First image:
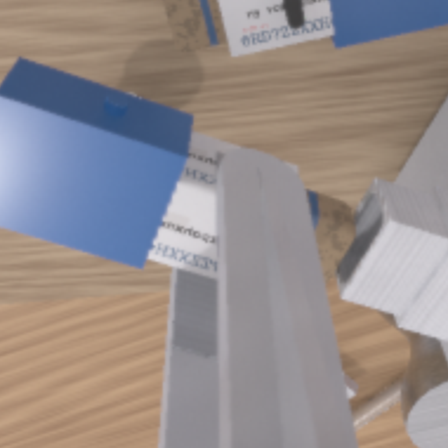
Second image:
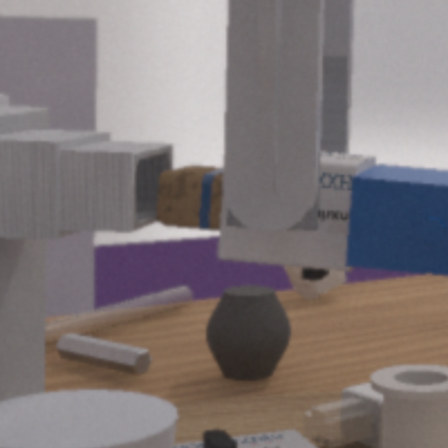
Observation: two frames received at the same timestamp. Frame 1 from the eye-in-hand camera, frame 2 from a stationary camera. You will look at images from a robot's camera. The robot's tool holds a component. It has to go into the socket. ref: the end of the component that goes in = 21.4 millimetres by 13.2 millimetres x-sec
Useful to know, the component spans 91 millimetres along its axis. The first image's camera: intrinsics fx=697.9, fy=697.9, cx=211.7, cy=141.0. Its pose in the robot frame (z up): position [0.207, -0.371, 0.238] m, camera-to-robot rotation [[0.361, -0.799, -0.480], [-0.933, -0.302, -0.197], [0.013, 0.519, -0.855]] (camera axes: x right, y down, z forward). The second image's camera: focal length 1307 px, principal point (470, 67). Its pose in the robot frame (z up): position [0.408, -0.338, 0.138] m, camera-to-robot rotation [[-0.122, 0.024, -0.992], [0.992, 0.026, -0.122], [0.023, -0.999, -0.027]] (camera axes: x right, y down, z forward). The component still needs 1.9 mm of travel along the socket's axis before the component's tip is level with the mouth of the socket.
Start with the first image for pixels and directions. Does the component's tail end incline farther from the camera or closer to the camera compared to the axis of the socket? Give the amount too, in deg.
Farther, 3°
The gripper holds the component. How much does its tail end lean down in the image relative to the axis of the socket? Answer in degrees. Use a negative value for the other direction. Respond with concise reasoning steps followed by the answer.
Tip at (338, 246)
50 mm back along its center line: (154, 188)
If it were straight, that would be at (154, 190)
The difference has a component of 2.4 px up in the image
At about 4.07 px/mm, that's 2.4 / 4.07 = 0.6 mm
Its tail end leans asin(0.6 / 50) = 1° that way, so its tip points down in the image
Answer: -1
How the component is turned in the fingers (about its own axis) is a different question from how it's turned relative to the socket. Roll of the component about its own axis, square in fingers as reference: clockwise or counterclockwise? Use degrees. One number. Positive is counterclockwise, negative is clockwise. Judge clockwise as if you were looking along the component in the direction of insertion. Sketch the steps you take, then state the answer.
Across its tip, its midline runs from (322, 272) to (354, 219)
Square in the fingers, that would run from (322, 272) to (354, 219)
So it's rolled about 0°
Answer: 0
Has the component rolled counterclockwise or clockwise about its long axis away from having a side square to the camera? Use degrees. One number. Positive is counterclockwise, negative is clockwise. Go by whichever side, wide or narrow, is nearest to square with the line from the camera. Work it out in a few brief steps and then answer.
Across its tip, its midline runs from (322, 272) to (354, 219)
Square to the camera, that would run from (327, 282) to (348, 211)
So it's rolled about 35° clockwise
Answer: -35
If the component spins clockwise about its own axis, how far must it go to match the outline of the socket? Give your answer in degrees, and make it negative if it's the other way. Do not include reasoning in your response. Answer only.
-1
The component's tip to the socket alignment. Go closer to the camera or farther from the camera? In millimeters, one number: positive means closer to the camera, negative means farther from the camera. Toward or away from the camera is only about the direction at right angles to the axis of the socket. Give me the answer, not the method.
5.5
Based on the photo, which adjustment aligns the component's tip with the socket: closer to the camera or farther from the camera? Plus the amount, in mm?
Closer, 5.5 mm
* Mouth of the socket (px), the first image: (357, 237)
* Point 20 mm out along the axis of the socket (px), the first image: (285, 214)
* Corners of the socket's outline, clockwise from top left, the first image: (372, 187), (384, 221), (342, 286), (333, 251)
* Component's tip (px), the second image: (171, 193)
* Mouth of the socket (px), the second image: (154, 186)
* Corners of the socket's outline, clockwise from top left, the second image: (137, 161), (171, 152), (170, 209), (136, 222)
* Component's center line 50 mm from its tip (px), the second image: (378, 213)
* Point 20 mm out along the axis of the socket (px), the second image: (237, 189)
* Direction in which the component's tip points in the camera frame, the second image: [-0.99, -0.08, 0.10]
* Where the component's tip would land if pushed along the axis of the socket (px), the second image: (163, 193)
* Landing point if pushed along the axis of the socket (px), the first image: (344, 248)
